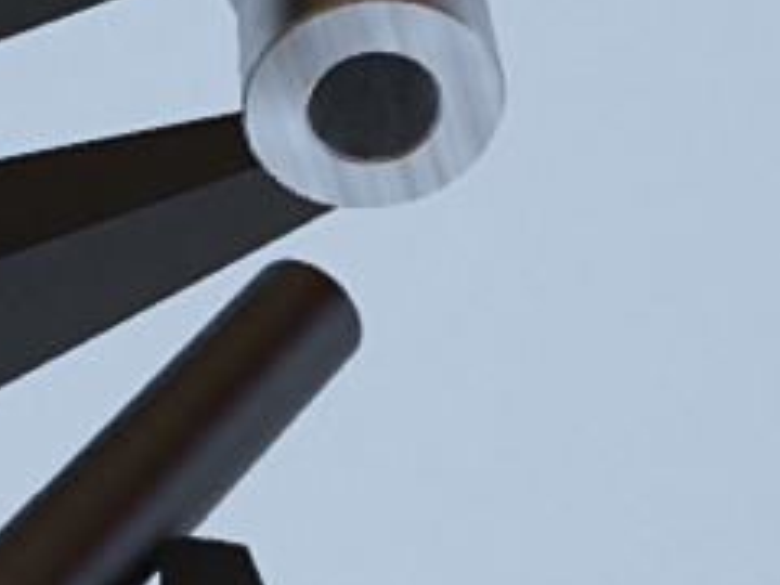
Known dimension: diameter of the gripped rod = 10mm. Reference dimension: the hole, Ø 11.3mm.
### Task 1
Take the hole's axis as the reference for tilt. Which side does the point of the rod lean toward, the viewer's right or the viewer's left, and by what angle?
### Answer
The viewer's right, 34°
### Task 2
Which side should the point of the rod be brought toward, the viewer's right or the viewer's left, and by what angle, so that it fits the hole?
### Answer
The viewer's left, 34°
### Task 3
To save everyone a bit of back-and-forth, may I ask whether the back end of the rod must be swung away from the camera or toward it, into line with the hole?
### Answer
Away
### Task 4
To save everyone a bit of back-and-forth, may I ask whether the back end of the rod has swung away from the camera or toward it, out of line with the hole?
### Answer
Toward
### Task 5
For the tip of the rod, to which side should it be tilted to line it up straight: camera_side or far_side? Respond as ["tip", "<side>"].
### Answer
["tip", "camera_side"]
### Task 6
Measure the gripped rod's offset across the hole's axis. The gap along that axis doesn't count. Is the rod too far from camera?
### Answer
Yes
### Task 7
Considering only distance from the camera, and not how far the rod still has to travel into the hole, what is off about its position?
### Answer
It is too far from the camera
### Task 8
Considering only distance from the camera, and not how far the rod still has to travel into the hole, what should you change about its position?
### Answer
Move it closer to the camera
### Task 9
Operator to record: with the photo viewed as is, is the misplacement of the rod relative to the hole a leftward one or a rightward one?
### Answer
Leftward
